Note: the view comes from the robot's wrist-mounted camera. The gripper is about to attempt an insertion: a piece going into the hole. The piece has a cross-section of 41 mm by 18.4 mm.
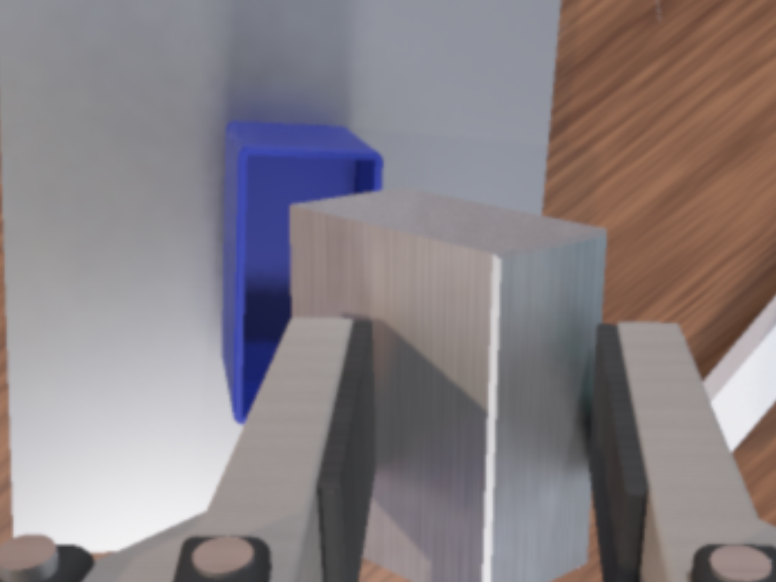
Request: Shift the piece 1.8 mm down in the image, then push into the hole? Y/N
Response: No. Tilt the piece's back end 32° left, pivoting on its leading end. Turn it 4° clockwise, as seen from its back end. Then make that move, and push it straight in.
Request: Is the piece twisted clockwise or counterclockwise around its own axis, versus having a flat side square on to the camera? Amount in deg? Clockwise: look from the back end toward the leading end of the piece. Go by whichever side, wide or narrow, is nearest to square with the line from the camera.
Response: counterclockwise, 26°
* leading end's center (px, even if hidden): [347, 354]
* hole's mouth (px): [307, 291]
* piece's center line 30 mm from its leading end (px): [523, 416]
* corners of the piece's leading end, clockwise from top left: [290, 208], [397, 191], [395, 479], [297, 516]
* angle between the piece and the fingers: 48°
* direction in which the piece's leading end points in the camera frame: [-0.72, -0.24, 0.65]
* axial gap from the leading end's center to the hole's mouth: 42.2 mm
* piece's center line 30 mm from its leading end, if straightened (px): [388, 434]
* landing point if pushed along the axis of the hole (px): [308, 280]
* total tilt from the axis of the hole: 32°
